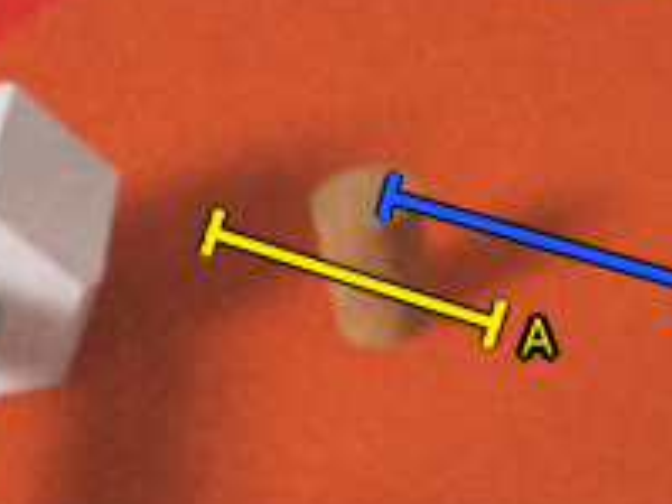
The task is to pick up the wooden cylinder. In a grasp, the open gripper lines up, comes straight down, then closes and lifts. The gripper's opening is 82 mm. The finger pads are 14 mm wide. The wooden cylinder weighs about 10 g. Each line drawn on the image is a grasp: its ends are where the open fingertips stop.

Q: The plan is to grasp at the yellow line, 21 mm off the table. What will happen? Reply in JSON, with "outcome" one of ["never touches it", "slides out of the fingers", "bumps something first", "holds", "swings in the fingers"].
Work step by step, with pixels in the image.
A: Open fingertips: [212, 232] and [494, 324]
Way in: clear.
The fingers overlap it by 15 mm from their tips.
Width at the pads: 22 mm
Once gripped, the pads press on it about 15° from head-on.
Weight: about 10 g
Center of mass: [377, 257], 9 mm horizontally from the middle of where it's gripped
The pads can hold that.
Answer: {"outcome": "holds"}
